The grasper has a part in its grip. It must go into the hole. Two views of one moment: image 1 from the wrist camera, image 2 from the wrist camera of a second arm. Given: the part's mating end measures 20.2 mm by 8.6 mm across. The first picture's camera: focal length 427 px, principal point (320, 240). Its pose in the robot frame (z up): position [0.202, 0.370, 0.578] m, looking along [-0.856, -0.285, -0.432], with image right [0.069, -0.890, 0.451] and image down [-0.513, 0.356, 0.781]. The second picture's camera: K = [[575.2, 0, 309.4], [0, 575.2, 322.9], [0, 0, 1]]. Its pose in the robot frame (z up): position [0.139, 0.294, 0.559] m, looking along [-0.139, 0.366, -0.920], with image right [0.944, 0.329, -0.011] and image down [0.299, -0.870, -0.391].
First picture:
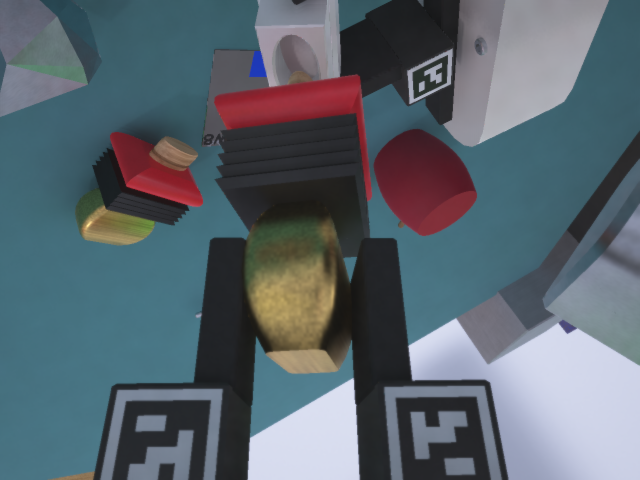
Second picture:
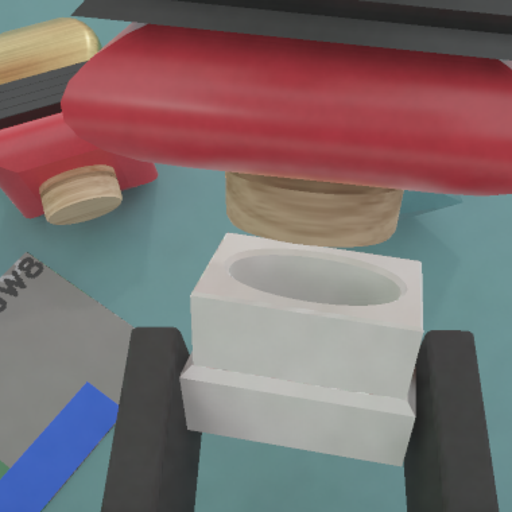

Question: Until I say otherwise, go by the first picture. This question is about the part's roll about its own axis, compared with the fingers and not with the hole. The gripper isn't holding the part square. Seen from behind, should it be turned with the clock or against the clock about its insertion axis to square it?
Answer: It should be turned with the clock.

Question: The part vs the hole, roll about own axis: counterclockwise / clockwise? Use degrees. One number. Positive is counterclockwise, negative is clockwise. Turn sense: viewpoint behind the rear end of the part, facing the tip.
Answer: 4.5

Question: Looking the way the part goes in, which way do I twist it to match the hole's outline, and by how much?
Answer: Clockwise, 4.5°

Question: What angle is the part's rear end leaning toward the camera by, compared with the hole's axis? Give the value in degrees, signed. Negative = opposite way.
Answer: 1.1

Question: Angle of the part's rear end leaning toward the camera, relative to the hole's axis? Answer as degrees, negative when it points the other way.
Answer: 1.1

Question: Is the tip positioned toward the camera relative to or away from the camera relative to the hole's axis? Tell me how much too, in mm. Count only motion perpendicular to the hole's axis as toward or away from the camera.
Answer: Away, 0.3 mm

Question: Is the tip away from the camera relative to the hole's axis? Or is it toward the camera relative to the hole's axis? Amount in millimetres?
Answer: Away, 0.3 mm

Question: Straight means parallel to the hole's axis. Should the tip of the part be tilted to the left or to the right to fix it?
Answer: The tip should be tilted to the right.
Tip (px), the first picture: (305, 100)
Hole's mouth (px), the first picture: (297, 74)
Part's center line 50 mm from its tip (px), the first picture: (305, 281)
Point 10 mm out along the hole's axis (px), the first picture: (293, 102)
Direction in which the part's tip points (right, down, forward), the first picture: [-0.02, -0.89, 0.46]
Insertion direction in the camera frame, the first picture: [0.07, -0.89, 0.45]
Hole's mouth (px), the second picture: (315, 275)
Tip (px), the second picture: (310, 226)
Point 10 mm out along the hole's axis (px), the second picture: (322, 205)
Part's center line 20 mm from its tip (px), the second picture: (325, 48)
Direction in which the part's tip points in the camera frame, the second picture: [-0.07, 0.75, 0.66]
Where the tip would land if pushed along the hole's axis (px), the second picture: (304, 285)
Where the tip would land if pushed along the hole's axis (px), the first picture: (308, 77)
